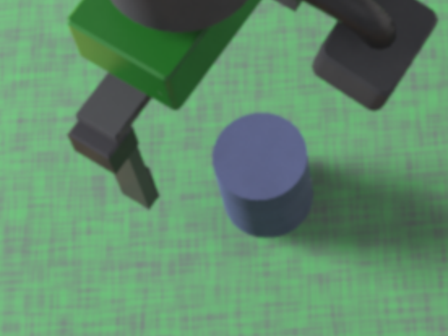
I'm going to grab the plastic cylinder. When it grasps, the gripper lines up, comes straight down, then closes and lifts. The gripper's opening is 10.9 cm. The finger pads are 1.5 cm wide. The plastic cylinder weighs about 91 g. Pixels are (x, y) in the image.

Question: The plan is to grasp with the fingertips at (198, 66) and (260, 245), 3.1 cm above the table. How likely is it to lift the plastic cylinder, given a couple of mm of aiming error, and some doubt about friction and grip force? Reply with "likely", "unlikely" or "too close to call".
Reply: too close to call
